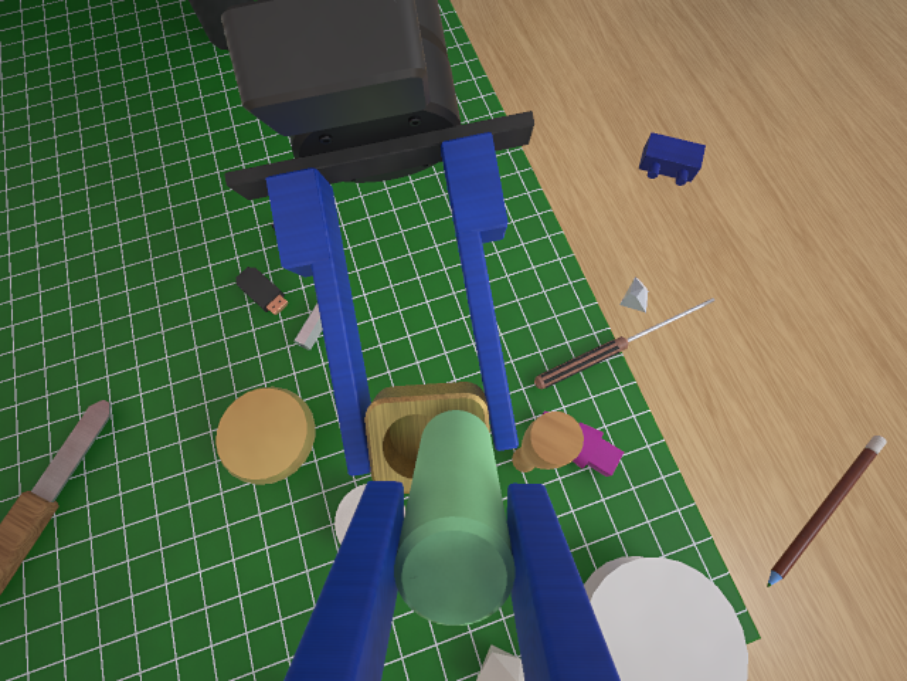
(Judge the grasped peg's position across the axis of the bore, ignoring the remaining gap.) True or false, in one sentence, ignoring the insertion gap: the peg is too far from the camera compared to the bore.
False, it is not too far from the camera.

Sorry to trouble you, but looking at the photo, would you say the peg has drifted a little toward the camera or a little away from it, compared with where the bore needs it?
toward

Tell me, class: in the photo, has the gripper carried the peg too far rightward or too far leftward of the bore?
It has carried it too far rightward.
